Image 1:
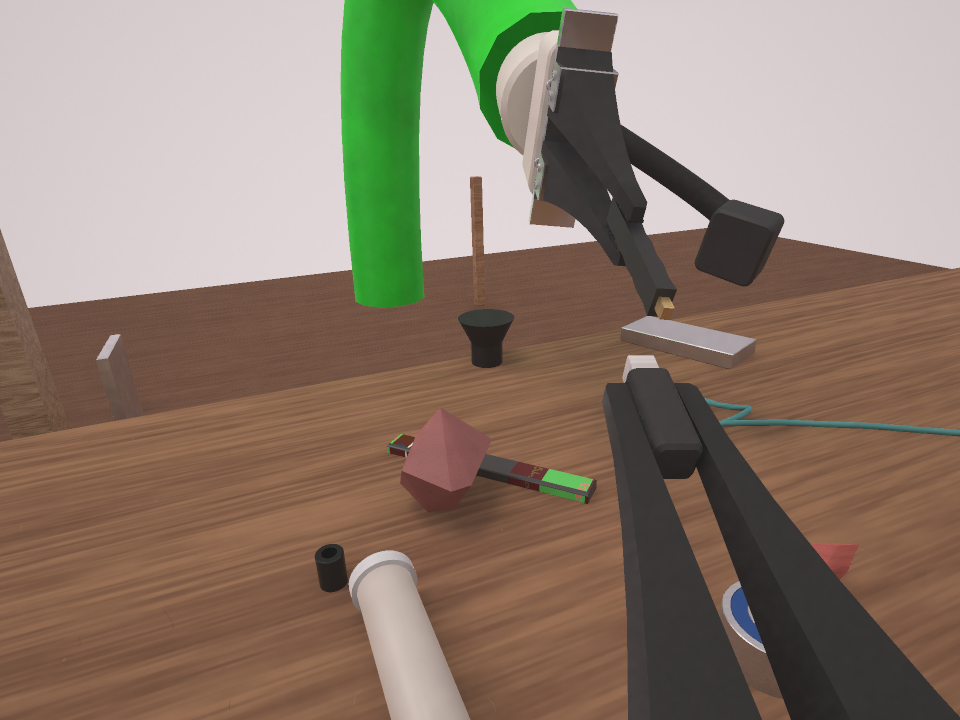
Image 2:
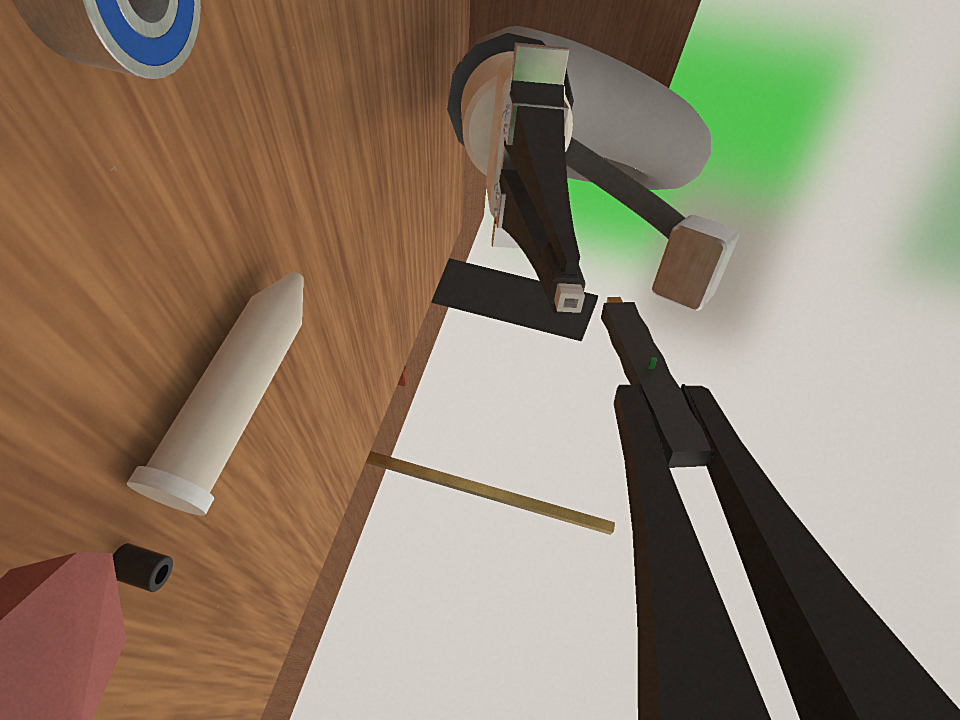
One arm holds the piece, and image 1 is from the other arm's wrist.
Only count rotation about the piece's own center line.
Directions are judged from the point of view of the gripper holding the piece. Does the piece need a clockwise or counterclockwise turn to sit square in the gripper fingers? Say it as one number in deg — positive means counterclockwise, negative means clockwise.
0.0
